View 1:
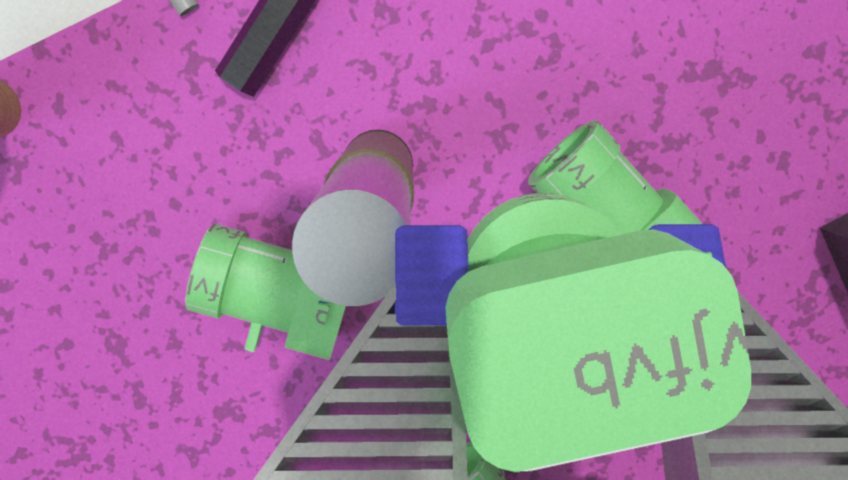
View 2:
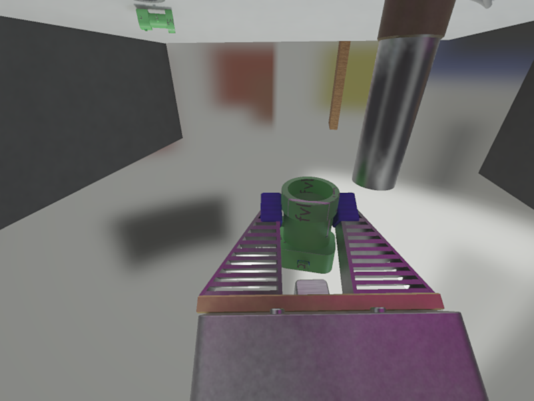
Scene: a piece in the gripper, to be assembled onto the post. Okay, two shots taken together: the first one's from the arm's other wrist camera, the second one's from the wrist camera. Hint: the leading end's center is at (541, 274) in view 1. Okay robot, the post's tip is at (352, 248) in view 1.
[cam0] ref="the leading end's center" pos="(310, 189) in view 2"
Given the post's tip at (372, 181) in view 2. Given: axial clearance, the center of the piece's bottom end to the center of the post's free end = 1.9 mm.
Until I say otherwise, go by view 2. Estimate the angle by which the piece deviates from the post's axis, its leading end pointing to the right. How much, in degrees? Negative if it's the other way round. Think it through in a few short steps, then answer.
Leading end at (310, 189)
30 mm back along its center line: (305, 238)
If it were straight, that would be at (304, 240)
The difference has a component of 0.6 px to the right
At about 1.93 px/mm, that's 0.6 / 1.93 = 0.3 mm
Its rear end leans asin(0.3 / 30) = 1° that way, so its leading end points to the left
Answer: -1

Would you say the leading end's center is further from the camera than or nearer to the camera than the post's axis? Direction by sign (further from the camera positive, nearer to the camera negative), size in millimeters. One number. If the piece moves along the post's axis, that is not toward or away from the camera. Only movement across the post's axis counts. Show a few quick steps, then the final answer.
View 2: leading end at (310, 189), post at (372, 181)
View 1: leading end at (541, 274), post at (352, 248)
Let g be the gap along the axis, d the offset away from view 2's camera, and s the offset to the right in view 2
s ≈ -26.8 mm
In view 2 it looks 8.6 mm out along the axis: 0.92 g - 0.38 d - 0.05 s = 8.6
In view 1 it looks -4.8 mm out along the axis: 0.23 g - 0.76 d + 0.61 s = -4.8
Solving: g = 1.8 mm, d = -14.6 mm
Answer: -14.6

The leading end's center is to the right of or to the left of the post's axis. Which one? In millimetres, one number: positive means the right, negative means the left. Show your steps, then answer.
Leading end at (310, 189), post at (372, 181)
Gap along the axis ≈ 1.9 mm
Pushed straight on, it lands at (310, 185)
Its miss has a component of 60.5 px to the left
Scale that way ≈ 2.26 px/mm
Offset = 60.5 / 2.26 = 26.8 mm
Answer: -26.8

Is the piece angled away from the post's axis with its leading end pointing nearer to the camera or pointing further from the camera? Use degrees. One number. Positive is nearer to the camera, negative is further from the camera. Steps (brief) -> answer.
Leading end at (310, 189)
30 mm back along its center line: (305, 238)
If it were straight, that would be at (304, 240)
The difference has a component of 1.8 px further from the camera
At about 1.23 px/mm, that's 1.8 / 1.23 = 1.5 mm
Its rear end leans asin(1.5 / 30) = 3° that way, so its leading end points nearer to the camera
Answer: 3
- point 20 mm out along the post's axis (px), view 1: (341, 281)
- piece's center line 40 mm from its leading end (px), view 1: (593, 353)
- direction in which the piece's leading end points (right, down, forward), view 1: [0.01, -0.17, 0.99]
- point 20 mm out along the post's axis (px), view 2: (363, 216)
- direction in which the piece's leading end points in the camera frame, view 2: [-0.02, -0.85, -0.53]
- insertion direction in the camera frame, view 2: [0.01, -0.87, -0.49]
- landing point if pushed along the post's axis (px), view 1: (539, 271)

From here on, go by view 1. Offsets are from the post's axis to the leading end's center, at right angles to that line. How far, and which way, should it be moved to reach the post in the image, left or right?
30.2 mm left

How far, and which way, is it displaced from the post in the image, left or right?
30.2 mm right

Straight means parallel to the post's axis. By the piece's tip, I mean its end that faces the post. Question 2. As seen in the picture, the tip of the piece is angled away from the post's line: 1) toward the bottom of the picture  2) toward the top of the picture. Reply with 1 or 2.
1

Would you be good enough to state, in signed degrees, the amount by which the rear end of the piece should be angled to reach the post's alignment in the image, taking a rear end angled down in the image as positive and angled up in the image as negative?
+2°
